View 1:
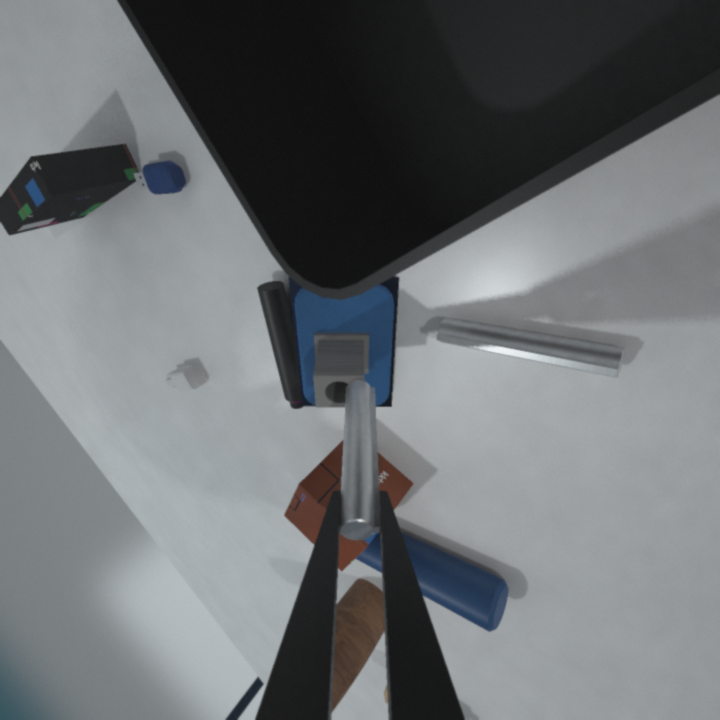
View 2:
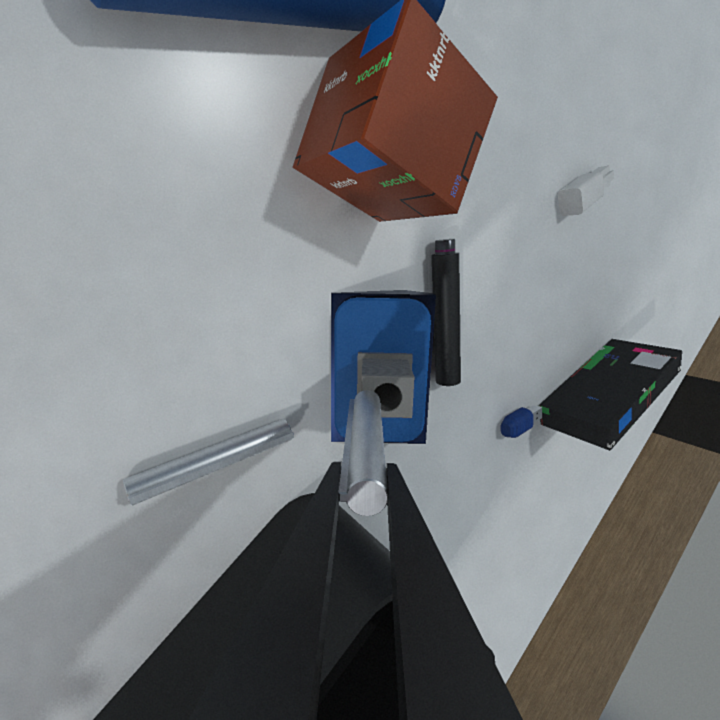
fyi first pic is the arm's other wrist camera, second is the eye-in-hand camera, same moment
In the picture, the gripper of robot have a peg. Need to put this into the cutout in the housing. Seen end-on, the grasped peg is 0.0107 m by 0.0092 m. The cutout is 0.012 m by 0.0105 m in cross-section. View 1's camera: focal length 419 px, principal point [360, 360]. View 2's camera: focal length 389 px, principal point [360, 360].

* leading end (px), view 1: [358, 389]
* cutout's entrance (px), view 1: [339, 392]
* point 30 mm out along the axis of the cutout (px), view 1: [335, 454]
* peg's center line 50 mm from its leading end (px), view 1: [357, 506]
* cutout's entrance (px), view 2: [387, 397]
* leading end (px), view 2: [367, 402]
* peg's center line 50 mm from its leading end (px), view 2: [366, 479]
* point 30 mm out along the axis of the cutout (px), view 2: [392, 434]
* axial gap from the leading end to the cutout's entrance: 0.1 mm
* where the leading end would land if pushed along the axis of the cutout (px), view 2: [367, 401]
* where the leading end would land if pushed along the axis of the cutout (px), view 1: [358, 388]
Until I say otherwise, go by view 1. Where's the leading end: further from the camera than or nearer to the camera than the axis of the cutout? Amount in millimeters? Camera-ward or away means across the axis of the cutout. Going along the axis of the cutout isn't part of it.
nearer, 2.2 mm
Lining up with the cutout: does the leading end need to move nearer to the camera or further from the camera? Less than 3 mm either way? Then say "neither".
neither
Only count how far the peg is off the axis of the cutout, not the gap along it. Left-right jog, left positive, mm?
7.0 mm
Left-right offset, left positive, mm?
-7.0 mm
